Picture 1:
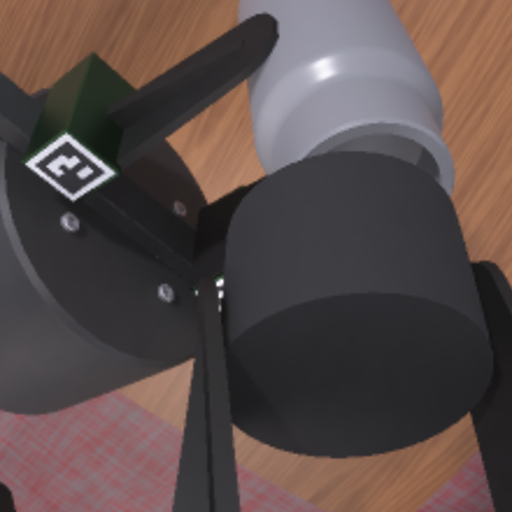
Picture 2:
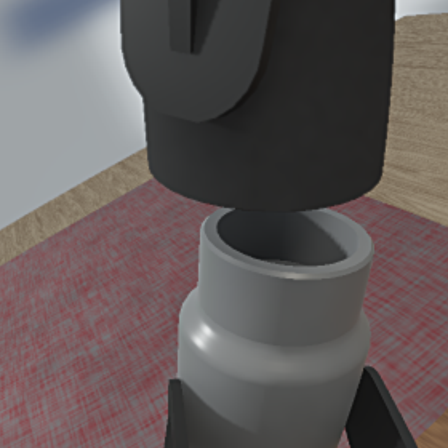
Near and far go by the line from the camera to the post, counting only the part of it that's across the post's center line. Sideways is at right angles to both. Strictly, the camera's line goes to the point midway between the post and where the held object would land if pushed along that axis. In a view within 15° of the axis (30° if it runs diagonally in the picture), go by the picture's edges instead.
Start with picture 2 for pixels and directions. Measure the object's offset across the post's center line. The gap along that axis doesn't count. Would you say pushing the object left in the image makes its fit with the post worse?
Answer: Yes
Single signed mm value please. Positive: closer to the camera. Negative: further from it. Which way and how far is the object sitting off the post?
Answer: 6
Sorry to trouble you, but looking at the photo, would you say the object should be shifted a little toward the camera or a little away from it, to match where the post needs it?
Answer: away
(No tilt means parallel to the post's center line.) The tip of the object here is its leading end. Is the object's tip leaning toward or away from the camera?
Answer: It's leaning away from the camera.
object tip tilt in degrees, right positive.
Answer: 3
